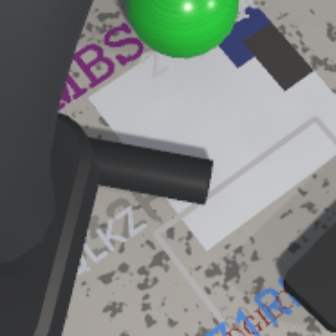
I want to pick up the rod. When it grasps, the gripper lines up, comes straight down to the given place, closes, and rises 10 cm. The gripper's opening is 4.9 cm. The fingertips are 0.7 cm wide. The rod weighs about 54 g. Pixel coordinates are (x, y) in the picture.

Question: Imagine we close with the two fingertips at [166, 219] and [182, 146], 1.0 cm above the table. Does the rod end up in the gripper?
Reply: Yes.
